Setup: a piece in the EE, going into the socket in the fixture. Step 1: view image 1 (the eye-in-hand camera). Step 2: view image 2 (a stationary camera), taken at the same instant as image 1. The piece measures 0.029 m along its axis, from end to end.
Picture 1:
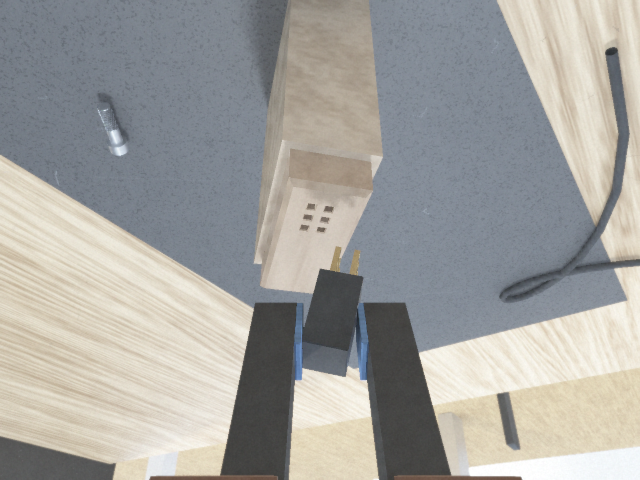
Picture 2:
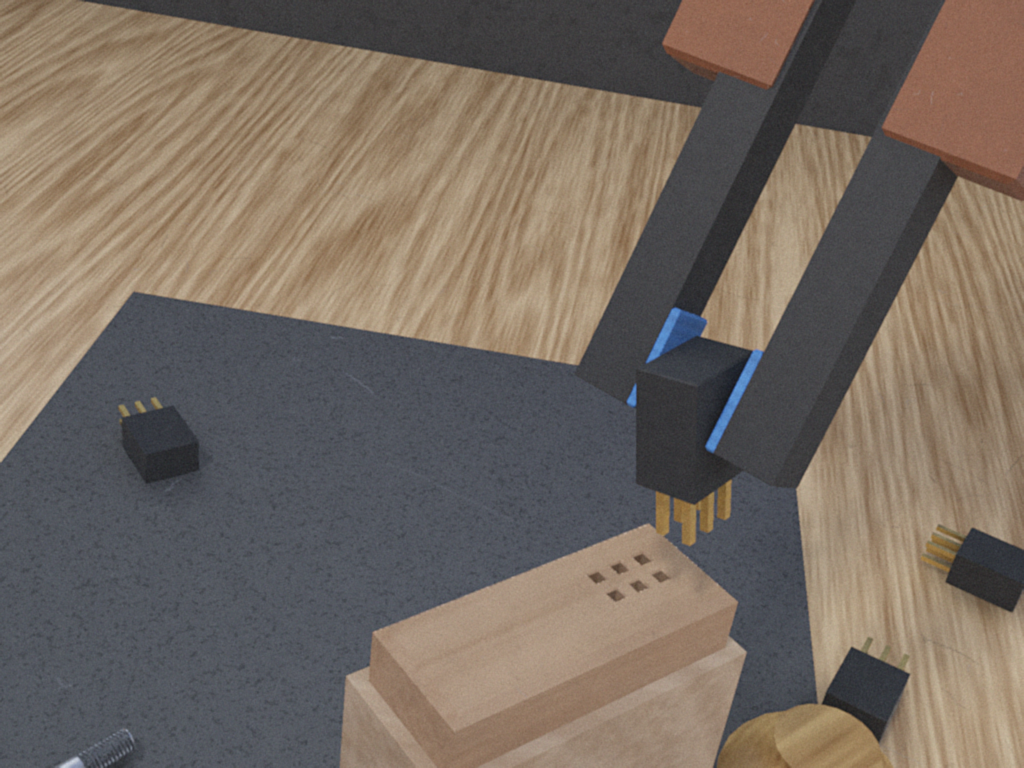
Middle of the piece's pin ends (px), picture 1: [347, 260]
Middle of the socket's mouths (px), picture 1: [316, 219]
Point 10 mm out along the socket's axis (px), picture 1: [316, 247]
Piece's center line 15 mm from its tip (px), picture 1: [336, 308]
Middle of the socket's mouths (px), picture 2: [629, 575]
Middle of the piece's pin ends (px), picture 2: [693, 524]
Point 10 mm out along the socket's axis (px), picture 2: [639, 531]
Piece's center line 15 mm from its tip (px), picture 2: [695, 442]
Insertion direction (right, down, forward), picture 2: [-0.12, 0.83, 0.54]
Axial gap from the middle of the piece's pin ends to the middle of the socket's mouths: 15.8 mm
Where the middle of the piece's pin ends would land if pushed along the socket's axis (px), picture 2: [675, 596]
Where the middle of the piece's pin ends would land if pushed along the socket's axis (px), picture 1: [345, 215]
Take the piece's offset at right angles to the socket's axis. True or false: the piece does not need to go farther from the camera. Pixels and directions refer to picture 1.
False
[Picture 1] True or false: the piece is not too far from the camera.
True
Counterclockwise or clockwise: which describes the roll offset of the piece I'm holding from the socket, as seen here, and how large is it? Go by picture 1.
Counterclockwise, 13°.
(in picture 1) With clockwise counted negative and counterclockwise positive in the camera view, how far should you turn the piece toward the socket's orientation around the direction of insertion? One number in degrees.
-13°
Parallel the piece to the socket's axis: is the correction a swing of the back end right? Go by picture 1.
Yes
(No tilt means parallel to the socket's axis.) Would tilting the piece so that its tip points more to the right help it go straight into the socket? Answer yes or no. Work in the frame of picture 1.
no
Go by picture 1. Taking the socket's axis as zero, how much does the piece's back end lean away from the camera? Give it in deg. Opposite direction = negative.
-1
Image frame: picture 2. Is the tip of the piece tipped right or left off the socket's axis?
Right
